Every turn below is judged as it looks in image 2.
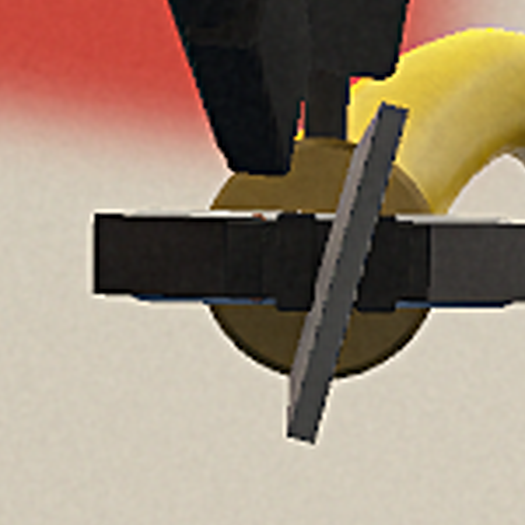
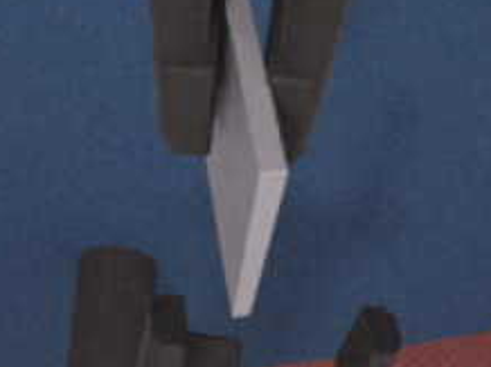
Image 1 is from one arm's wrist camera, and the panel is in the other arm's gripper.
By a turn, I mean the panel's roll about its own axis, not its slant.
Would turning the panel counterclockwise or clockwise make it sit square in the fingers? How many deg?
15° clockwise
